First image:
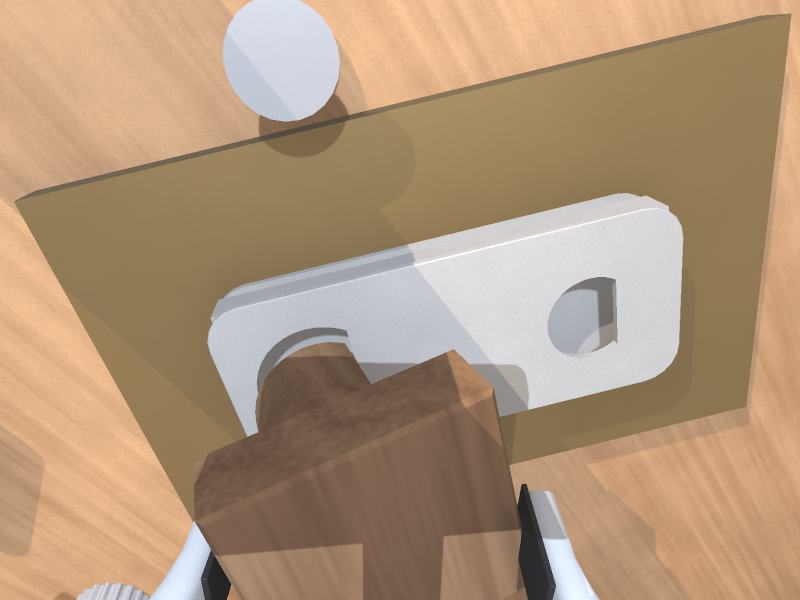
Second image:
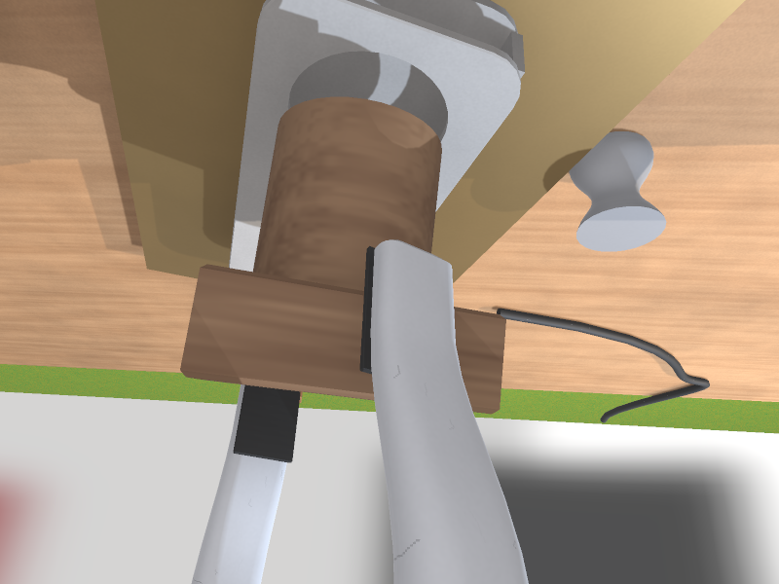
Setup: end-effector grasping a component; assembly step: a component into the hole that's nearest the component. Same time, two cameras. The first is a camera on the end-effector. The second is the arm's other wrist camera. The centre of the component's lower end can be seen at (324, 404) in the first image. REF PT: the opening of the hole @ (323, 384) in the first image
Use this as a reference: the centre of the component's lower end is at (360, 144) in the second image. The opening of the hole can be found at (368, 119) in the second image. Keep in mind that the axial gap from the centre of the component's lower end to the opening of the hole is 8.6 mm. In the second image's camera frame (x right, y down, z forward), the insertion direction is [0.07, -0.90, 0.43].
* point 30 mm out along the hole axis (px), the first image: (322, 450)
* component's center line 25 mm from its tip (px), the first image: (346, 453)
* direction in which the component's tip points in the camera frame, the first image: [-0.34, -0.35, 0.87]
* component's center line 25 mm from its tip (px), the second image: (347, 241)
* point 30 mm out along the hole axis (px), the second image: (357, 218)
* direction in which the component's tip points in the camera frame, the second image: [0.12, -0.97, 0.19]
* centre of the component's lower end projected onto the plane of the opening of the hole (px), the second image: (363, 118)
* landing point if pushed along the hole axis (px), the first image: (325, 387)
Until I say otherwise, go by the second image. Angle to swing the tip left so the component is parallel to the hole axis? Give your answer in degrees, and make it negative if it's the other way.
1.3
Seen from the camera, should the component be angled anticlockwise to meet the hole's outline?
No
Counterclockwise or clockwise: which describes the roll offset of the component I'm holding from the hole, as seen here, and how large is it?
Counterclockwise, 1.6°.
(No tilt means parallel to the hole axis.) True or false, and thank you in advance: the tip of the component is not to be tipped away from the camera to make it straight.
False
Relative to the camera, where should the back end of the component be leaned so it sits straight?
Toward the camera
